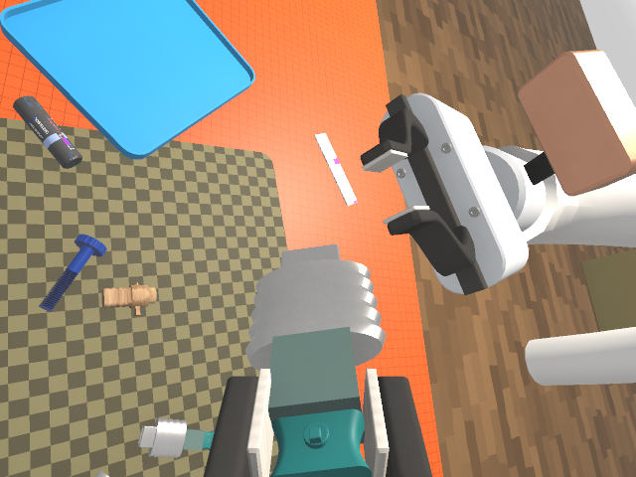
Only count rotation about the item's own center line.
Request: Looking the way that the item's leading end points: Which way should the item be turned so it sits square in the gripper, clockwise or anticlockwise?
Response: clockwise
